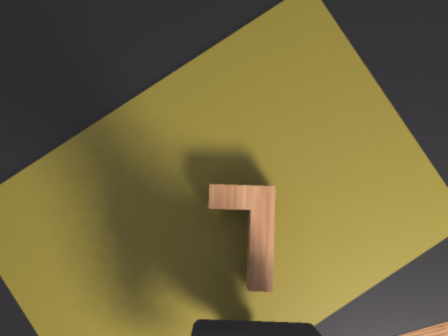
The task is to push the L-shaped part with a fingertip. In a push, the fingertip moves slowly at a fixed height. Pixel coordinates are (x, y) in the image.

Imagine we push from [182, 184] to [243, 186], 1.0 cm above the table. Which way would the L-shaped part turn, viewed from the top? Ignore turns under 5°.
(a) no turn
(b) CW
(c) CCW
b
